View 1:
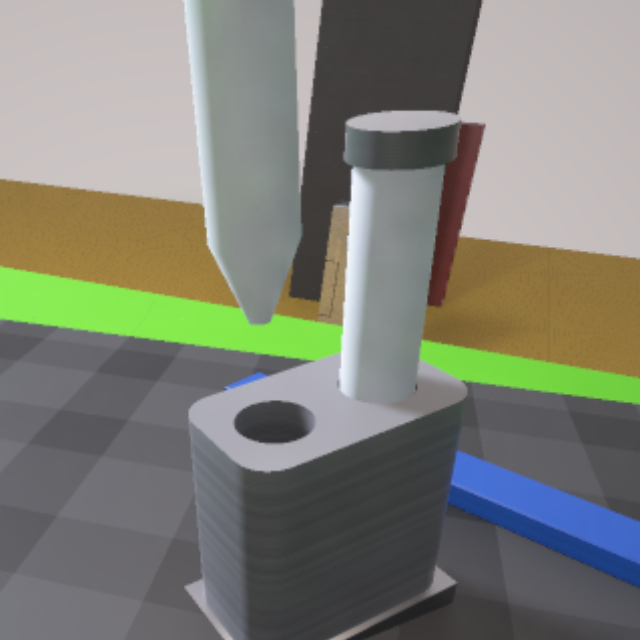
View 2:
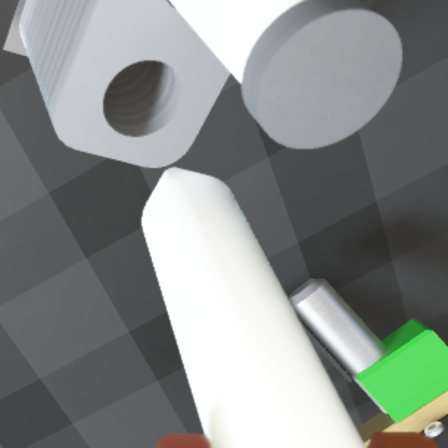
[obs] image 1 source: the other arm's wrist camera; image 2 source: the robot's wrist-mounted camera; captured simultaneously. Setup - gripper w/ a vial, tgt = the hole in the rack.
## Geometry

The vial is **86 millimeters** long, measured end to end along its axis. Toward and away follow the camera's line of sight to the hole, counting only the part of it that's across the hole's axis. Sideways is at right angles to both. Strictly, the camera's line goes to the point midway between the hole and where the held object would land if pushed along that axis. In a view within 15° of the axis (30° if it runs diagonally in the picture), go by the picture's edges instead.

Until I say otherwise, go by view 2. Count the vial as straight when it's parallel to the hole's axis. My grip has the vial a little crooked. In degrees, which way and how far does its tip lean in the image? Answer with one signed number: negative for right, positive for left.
-3.4°

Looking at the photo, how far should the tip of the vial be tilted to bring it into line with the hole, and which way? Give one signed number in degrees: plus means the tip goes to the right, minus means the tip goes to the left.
-3.4°

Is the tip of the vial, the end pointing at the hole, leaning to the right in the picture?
Yes

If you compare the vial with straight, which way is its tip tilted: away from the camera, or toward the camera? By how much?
Away from the camera, 5.8 degrees

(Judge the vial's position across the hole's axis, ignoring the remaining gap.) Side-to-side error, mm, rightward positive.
-2.1 mm

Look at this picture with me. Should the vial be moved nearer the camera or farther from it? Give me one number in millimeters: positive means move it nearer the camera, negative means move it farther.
+3.7 mm

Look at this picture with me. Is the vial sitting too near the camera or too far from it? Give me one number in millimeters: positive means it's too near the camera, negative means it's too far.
-3.7 mm

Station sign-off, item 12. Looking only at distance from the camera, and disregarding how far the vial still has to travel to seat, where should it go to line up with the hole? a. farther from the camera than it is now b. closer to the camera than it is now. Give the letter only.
b
